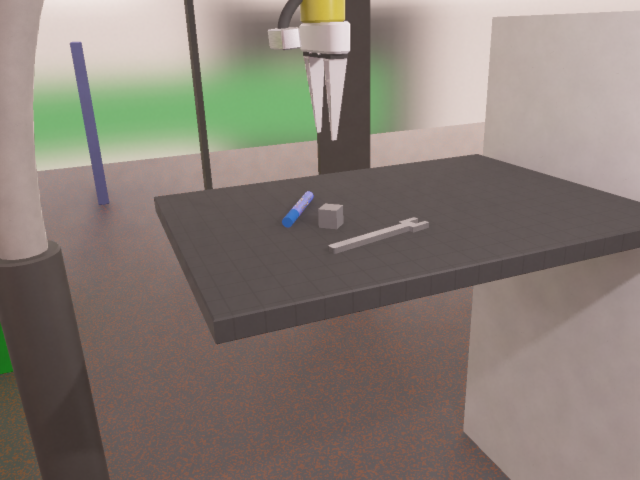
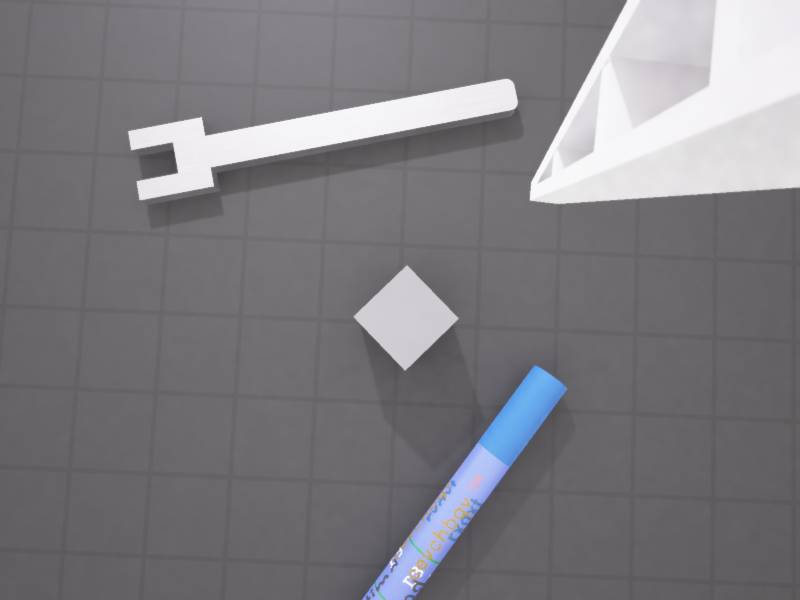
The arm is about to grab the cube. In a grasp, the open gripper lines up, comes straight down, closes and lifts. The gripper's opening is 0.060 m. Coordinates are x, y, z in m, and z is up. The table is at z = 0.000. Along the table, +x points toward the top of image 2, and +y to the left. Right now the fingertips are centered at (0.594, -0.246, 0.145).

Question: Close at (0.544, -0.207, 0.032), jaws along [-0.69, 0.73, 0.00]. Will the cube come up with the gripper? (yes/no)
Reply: no
